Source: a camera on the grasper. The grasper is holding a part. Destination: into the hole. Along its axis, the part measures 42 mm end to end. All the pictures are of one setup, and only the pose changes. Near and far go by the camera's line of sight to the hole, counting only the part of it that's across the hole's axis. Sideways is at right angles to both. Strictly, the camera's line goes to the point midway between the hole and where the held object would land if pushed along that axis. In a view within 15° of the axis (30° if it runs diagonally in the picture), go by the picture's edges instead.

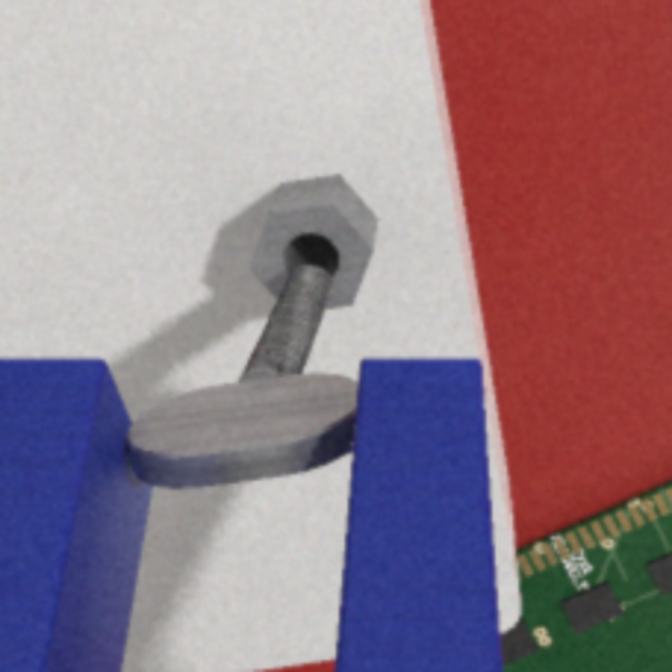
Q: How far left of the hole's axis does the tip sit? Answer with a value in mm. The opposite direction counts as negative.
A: -0.5

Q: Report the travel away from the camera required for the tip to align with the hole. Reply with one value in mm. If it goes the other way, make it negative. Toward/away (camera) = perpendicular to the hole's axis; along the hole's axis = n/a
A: -2.0

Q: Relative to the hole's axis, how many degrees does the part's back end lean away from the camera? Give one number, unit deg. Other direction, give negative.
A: 1
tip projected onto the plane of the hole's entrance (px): (311, 278)
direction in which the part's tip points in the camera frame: [0.00, -0.35, 0.94]

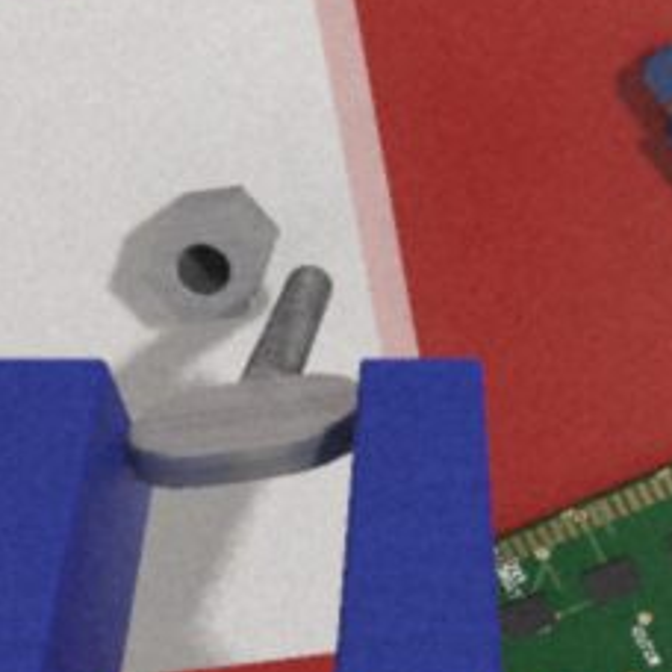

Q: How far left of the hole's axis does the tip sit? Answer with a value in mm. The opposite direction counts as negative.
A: -10.6
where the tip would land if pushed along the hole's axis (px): (314, 274)
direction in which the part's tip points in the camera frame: [0.00, -0.35, 0.94]
